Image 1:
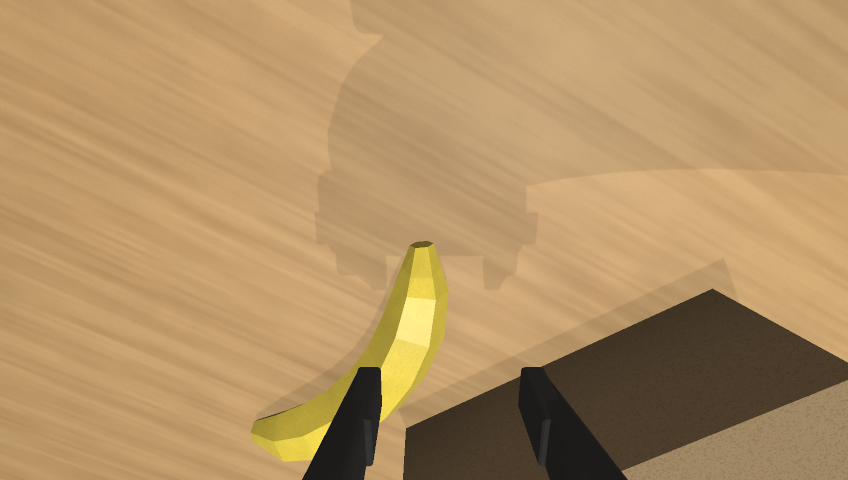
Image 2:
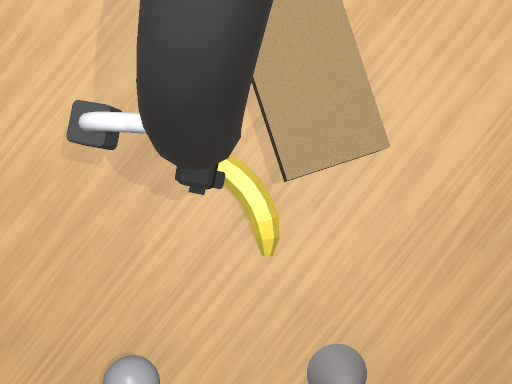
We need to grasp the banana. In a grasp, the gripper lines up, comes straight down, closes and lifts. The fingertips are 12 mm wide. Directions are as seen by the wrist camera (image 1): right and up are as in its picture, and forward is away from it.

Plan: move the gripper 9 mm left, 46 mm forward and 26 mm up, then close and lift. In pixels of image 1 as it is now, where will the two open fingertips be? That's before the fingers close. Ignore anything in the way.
(372, 286) and (472, 286)

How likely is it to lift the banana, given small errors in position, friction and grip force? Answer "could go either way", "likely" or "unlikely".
could go either way
